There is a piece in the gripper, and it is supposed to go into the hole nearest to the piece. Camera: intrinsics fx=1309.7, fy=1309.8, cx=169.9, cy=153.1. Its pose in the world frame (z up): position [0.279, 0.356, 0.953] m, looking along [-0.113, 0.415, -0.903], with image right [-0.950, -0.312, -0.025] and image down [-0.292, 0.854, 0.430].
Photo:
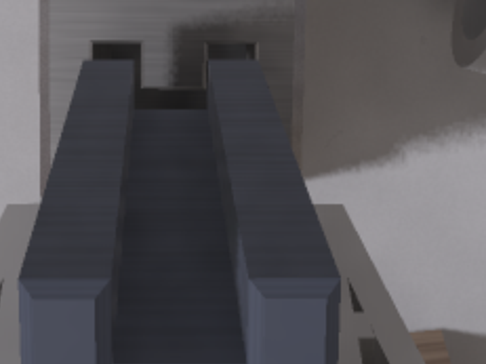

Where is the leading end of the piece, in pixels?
(170, 142)
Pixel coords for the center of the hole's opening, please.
(173, 124)
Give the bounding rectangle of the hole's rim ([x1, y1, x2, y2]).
[92, 43, 255, 203]
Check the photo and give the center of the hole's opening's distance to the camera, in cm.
20.2 cm
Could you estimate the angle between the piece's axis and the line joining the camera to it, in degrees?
15
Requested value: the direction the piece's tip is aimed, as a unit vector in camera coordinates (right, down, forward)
[-0.01, -0.26, 0.97]
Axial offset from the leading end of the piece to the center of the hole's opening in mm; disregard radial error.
Can't tell exactly from nearly end-on: about 1 to 22 mm. A side view would help.
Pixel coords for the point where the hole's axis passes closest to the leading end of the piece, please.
(171, 141)
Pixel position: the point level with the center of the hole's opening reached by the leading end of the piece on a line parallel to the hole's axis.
(172, 124)
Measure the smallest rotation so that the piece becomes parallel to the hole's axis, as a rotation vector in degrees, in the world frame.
[3, 3, 0]
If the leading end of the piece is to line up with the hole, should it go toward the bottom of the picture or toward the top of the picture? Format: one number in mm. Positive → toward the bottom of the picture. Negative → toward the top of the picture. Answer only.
-0.1
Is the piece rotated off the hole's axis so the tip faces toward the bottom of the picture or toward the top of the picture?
up
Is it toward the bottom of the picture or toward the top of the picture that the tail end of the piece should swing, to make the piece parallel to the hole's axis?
up
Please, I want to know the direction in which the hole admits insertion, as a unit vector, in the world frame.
[-0.08, 0.24, -0.97]
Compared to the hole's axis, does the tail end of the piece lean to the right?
yes
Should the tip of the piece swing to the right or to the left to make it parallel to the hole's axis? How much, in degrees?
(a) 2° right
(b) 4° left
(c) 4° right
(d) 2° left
a
